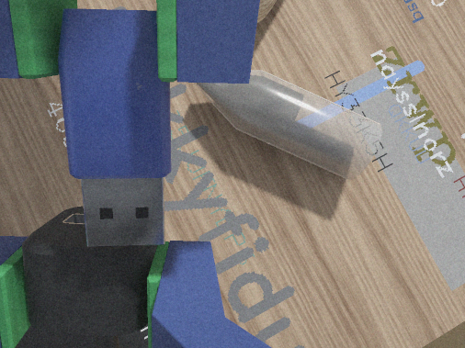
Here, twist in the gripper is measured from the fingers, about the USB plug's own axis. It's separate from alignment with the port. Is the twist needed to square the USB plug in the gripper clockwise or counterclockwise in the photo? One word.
clockwise

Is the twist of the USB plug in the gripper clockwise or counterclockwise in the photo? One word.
counterclockwise

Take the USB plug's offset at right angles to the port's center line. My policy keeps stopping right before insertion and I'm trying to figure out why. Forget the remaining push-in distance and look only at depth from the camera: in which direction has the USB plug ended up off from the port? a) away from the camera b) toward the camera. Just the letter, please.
b

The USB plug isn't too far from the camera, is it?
No, it isn't.

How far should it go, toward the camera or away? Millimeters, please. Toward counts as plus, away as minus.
-18.6 mm

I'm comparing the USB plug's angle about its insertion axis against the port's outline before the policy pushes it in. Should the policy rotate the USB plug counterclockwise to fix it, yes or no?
No.

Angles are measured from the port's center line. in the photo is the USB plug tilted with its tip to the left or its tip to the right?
right

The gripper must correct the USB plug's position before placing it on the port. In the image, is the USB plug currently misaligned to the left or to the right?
To the right

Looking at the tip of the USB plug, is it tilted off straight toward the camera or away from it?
Away

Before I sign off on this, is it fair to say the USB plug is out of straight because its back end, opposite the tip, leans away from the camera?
No

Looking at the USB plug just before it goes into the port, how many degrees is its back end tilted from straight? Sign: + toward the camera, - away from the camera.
+5°
